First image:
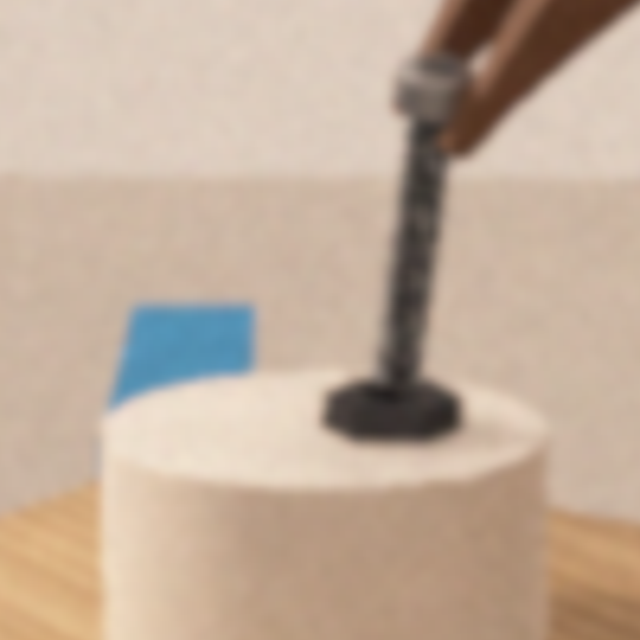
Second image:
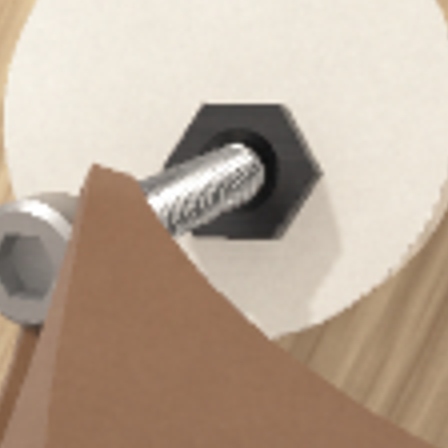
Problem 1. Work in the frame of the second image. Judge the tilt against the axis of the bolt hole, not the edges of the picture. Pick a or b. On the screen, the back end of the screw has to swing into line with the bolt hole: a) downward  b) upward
b
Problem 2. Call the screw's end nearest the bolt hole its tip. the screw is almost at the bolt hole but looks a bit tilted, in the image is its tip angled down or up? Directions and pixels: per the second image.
its tip is angled up.
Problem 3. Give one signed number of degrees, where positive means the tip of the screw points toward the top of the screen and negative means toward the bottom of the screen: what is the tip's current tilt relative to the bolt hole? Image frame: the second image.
11.3
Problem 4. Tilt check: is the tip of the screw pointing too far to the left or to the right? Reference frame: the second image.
right
